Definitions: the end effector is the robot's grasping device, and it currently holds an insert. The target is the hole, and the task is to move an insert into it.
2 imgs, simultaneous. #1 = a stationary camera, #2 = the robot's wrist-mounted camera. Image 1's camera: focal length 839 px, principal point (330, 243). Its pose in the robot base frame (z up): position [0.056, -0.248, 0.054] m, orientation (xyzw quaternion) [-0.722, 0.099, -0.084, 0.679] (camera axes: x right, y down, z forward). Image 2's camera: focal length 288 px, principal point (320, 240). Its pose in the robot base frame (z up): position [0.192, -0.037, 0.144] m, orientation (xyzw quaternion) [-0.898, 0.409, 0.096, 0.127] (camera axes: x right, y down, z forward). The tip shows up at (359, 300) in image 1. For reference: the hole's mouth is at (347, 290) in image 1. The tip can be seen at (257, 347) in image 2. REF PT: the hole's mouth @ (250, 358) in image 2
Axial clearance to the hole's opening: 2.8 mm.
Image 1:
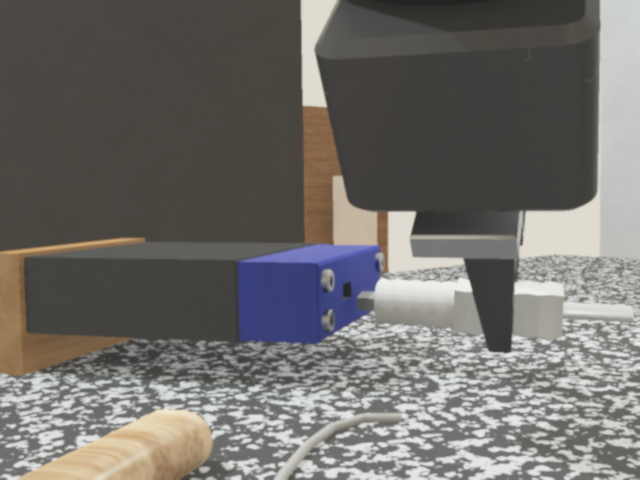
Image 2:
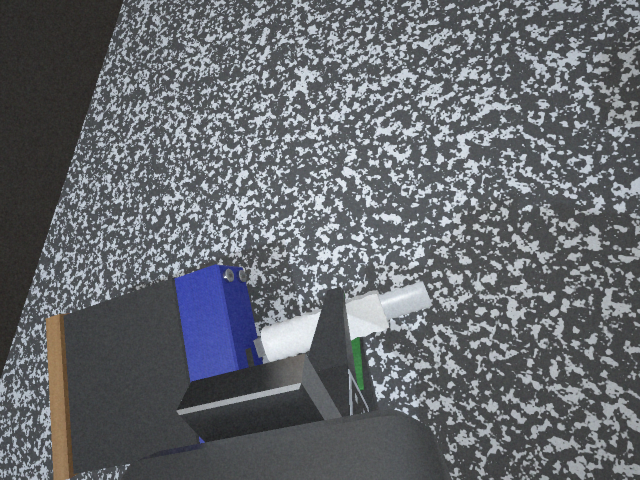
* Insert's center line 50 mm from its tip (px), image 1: (530, 309)
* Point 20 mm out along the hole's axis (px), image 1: (413, 292)
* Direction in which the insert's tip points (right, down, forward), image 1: [-0.97, -0.03, 0.25]
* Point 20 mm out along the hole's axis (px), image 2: (291, 348)
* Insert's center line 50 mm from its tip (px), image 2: (362, 314)
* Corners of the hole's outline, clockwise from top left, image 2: (245, 349), (250, 347), (255, 367), (249, 370)
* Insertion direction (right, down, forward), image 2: [-0.92, 0.31, 0.22]
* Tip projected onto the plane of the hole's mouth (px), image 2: (252, 349)
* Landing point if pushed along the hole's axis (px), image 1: (350, 300)
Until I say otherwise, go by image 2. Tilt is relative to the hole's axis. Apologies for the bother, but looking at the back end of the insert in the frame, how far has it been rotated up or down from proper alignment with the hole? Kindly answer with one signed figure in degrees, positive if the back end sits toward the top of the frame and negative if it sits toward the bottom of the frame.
+3°
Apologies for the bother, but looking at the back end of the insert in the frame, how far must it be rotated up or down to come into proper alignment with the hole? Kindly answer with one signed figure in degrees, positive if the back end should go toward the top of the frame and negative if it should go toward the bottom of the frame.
-3°
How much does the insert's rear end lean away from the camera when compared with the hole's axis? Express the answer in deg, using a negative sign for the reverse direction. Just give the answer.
1
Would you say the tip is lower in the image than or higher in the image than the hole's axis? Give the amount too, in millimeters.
Higher, 3.7 mm
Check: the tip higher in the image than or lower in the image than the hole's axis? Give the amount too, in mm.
Higher, 3.7 mm
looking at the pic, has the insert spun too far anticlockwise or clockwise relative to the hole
anticlockwise
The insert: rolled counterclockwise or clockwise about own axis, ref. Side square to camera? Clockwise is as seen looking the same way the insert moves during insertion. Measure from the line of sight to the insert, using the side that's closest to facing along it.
Counterclockwise
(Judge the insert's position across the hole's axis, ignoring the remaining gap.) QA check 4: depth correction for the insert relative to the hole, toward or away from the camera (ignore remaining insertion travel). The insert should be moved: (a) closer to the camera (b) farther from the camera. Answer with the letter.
a
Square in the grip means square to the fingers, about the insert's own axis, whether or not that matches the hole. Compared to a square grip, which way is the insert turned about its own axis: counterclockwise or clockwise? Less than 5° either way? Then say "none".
Clockwise
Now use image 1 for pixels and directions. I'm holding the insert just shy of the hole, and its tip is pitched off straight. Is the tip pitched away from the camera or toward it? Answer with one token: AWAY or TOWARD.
TOWARD
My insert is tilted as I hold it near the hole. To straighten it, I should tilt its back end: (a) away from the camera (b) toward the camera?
b
